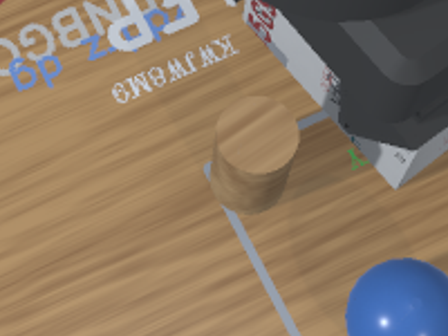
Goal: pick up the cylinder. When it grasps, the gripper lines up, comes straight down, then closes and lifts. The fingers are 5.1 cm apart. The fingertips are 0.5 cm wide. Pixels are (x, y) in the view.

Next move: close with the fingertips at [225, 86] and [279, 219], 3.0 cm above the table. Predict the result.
It's held firmly, and lifts cleanly.
